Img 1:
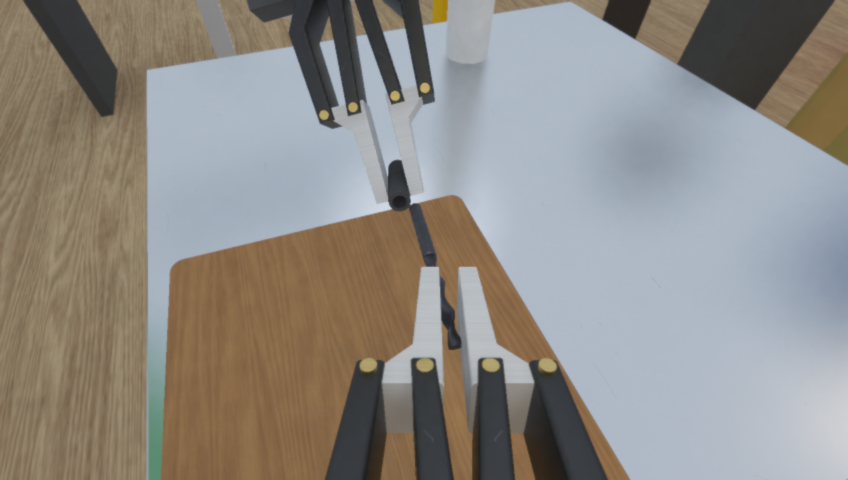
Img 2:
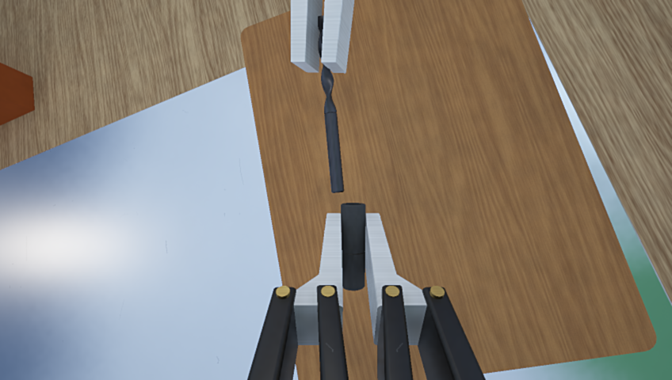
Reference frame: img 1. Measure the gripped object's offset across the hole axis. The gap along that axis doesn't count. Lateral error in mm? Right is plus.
7.4 mm

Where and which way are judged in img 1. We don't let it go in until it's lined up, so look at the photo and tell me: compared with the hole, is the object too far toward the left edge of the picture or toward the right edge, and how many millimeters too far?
Toward the right edge, 7.4 mm

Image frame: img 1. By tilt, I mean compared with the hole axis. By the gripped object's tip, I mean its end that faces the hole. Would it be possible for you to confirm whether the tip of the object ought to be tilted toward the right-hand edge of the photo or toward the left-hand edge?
It ought to be tilted toward the right-hand edge.

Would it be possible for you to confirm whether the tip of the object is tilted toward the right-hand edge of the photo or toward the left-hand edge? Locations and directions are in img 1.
It is tilted toward the left-hand edge.

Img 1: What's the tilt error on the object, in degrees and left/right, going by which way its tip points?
6° left

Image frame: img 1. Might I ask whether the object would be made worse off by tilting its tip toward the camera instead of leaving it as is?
Yes
